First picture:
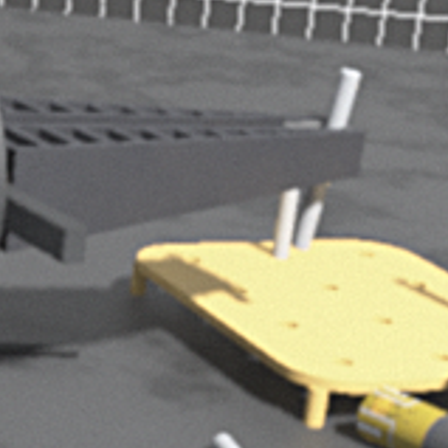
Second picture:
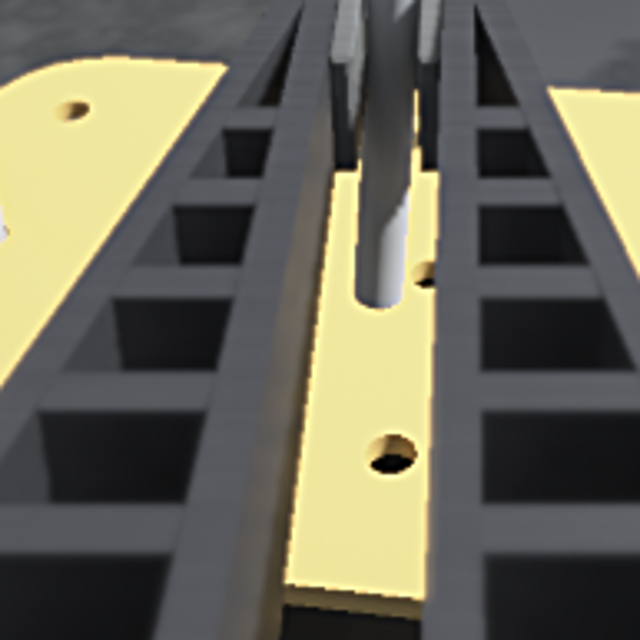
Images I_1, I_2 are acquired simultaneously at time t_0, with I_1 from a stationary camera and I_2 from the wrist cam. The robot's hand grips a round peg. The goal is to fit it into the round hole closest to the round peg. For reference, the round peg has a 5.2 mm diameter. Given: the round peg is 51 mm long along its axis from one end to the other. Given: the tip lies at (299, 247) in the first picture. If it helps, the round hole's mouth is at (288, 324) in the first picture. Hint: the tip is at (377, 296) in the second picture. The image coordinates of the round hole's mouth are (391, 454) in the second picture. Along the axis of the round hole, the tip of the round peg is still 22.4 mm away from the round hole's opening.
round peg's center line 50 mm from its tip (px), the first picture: (350, 74)
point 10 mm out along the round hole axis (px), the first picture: (293, 290)
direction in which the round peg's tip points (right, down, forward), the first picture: [-0.19, 0.90, 0.40]
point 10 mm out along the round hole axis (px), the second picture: (388, 387)
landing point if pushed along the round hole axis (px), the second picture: (383, 451)
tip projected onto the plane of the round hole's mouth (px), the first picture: (287, 323)

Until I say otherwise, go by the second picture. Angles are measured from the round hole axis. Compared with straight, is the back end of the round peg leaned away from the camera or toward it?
Away from the camera

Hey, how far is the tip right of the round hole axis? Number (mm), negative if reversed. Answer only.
-0.8

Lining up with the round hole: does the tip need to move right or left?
right

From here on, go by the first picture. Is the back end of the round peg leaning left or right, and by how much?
Right, 7.1°

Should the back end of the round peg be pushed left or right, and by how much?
Left, 7.1°
